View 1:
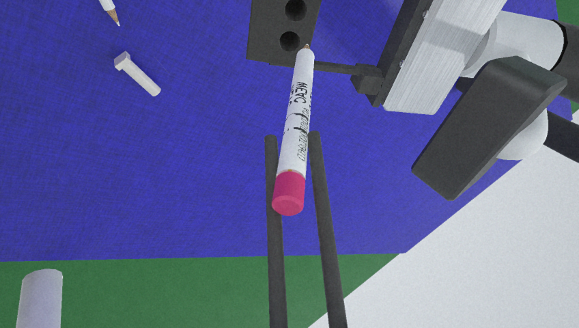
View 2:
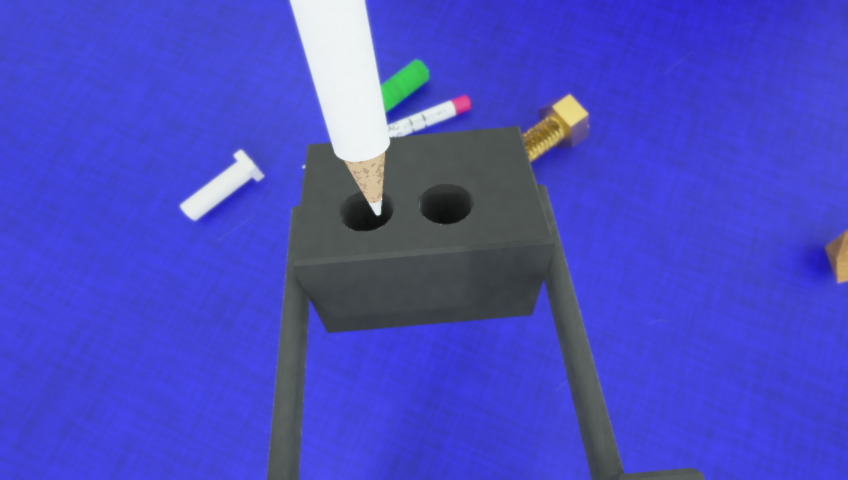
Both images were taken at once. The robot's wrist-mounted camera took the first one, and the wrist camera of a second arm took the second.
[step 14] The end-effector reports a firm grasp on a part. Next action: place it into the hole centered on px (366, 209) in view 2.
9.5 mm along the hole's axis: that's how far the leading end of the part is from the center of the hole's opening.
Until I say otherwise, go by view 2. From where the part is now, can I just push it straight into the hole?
No. Swing the part's back end 8 deg nearer to the camera, pivoting on its leading end. Move the part 2.4 mm to the left and 10.3 mm further from the camera. Then push it straight in.
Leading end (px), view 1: (306, 44)
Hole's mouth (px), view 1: (289, 41)
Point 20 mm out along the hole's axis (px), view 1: (291, 55)
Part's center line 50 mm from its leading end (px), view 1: (301, 86)
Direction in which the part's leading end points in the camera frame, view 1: [0.09, -0.70, 0.71]
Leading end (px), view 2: (378, 213)
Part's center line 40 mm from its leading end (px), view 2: (331, 17)
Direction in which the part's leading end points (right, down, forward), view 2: [0.10, 0.69, 0.72]
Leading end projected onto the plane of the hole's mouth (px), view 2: (383, 239)
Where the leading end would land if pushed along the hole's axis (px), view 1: (305, 38)
